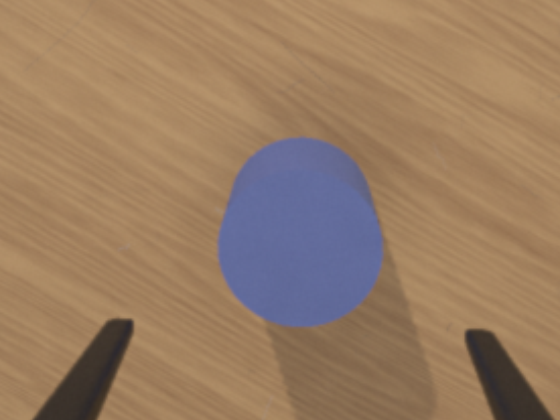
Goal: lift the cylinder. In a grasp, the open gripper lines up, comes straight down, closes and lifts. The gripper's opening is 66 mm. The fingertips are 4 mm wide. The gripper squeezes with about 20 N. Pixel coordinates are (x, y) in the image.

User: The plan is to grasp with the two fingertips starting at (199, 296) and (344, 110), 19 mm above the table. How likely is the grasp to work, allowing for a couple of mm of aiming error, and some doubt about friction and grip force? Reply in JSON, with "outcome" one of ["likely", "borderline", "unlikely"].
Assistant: {"outcome": "borderline"}
